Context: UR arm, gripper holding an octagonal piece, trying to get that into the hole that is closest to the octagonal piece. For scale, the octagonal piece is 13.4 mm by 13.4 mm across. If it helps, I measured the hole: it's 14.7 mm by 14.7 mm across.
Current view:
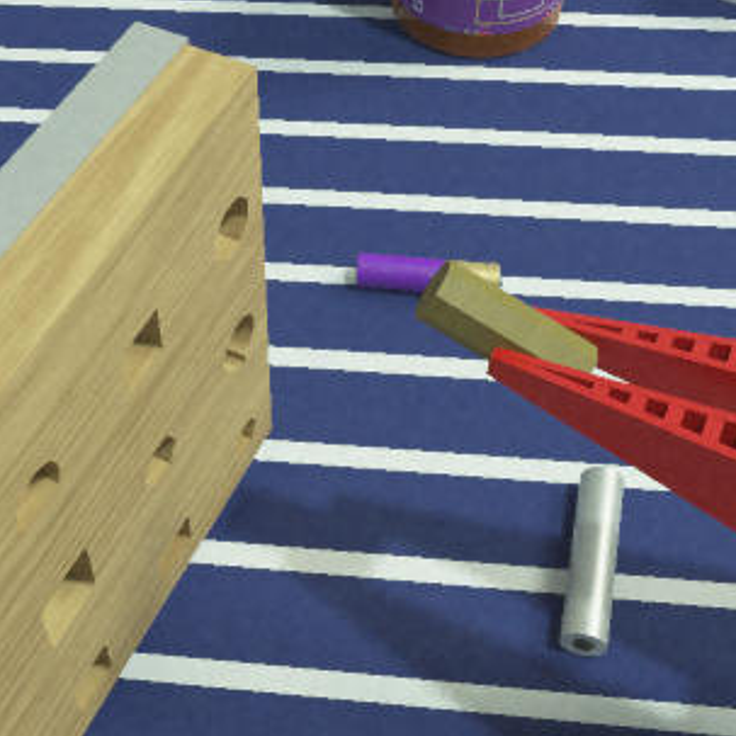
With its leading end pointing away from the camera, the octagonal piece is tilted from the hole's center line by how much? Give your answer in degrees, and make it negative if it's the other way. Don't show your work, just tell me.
-22

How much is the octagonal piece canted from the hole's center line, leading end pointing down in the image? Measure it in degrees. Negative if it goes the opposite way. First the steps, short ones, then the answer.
Leading end at (432, 288)
30 mm back along its center line: (554, 361)
If it were straight, that would be at (571, 338)
The difference has a component of 27.6 px down in the image
At about 4.86 px/mm, that's 27.6 / 4.86 = 5.7 mm
Its back end leans asin(5.7 / 30) = 11° that way, so its leading end points up in the image
Final answer: -11
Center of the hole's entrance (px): (231, 228)
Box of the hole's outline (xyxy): [215, 196, 247, 260]
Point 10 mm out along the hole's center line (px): (272, 243)
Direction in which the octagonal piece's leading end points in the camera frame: [-0.86, -0.51, -0.04]
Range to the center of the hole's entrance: 28.6 cm
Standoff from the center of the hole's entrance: 46.1 mm
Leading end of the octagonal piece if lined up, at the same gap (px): (426, 300)
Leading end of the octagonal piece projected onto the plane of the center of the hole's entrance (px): (239, 217)
